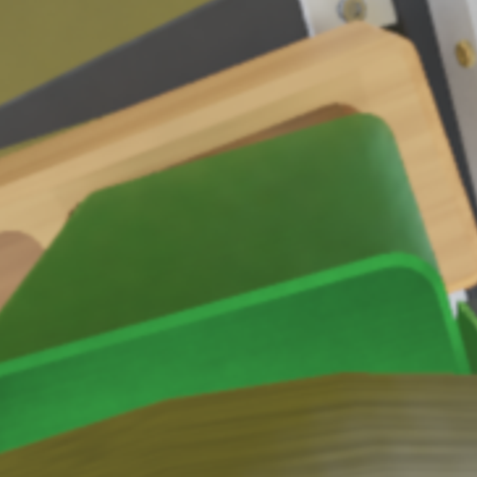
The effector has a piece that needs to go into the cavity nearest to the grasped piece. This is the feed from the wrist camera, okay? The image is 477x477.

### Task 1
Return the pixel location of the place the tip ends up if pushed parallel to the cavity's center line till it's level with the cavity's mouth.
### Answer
(242, 213)
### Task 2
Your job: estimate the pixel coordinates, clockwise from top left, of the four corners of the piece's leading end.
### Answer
(76, 201), (380, 111), (423, 259), (125, 344)
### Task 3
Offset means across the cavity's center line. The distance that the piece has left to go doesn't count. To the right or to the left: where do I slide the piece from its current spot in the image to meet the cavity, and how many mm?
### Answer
To the left, 0.8 mm
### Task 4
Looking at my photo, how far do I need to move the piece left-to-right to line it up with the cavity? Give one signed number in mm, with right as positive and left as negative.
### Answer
-0.8 mm
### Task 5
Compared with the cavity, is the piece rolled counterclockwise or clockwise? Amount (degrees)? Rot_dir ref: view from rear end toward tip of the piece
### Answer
3° clockwise
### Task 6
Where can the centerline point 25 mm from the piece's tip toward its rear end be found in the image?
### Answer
(241, 276)
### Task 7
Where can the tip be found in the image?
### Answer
(250, 230)
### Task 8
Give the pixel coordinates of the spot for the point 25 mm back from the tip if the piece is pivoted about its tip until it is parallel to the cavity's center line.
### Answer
(271, 274)
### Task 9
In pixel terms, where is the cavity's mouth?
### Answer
(236, 231)
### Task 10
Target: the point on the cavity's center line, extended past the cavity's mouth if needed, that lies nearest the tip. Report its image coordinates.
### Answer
(244, 248)
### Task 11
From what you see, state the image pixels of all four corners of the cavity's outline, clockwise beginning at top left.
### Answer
(52, 211), (358, 91), (414, 250), (117, 366)
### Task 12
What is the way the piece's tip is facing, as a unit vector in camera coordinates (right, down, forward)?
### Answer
[0.04, -0.23, 0.97]
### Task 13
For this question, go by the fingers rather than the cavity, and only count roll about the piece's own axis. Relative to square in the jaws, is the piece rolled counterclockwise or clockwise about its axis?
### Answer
Counterclockwise
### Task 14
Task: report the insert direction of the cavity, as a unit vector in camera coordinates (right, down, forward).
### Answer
[-0.11, -0.22, 0.97]
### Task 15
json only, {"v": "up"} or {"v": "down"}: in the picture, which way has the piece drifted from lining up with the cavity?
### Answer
{"v": "up"}
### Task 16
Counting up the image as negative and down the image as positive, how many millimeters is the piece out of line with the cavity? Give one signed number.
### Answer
-2.7 mm
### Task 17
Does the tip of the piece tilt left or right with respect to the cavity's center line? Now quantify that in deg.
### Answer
9° right
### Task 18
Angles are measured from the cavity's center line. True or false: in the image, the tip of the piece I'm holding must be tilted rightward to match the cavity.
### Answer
False
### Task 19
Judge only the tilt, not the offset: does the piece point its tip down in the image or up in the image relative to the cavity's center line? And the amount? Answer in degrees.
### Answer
1° up
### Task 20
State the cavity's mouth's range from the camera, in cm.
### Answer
21.3 cm
